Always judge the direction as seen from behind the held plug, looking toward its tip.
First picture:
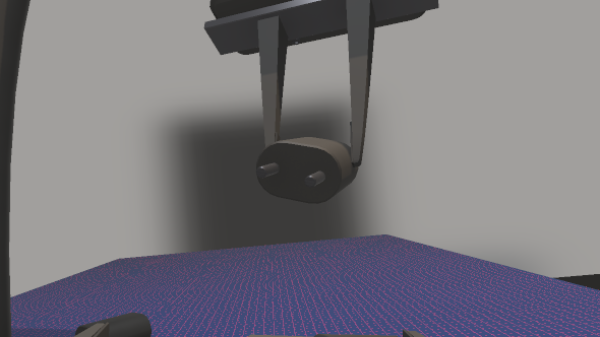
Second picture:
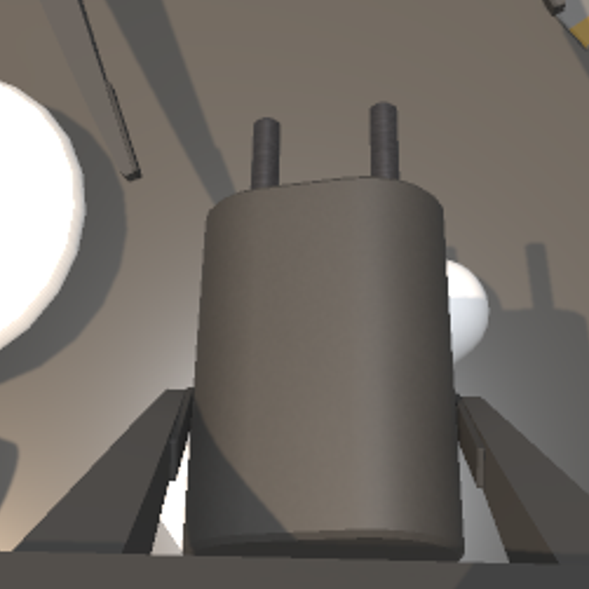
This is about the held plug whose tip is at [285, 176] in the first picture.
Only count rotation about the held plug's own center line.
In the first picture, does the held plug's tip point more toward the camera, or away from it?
Toward
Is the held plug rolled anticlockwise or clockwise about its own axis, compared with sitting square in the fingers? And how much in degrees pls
Anticlockwise, 17 degrees
